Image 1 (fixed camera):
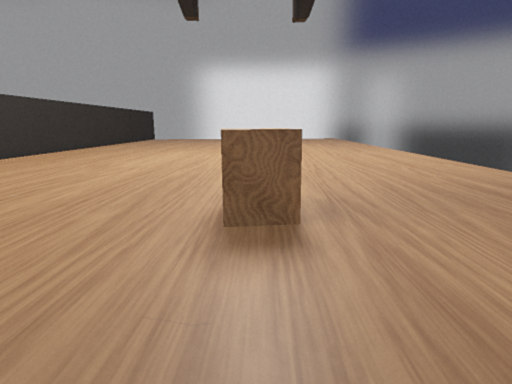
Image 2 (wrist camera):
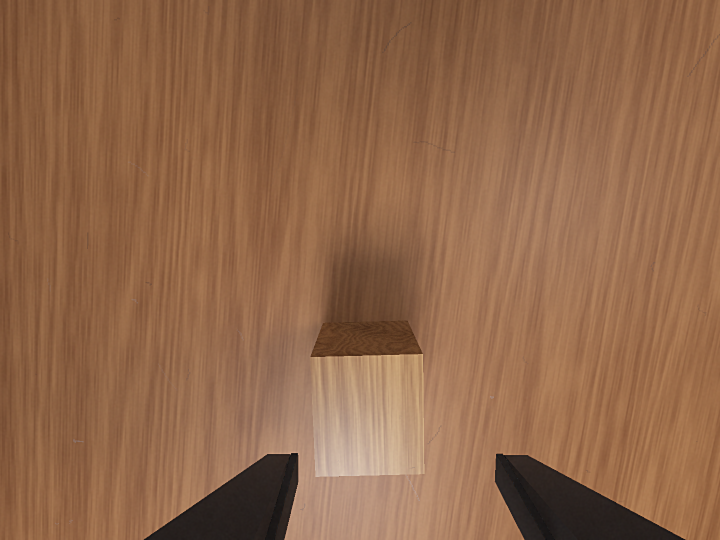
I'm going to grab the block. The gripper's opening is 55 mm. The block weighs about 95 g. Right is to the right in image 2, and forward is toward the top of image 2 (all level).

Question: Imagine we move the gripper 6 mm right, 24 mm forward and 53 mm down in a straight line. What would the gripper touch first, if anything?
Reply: Nothing
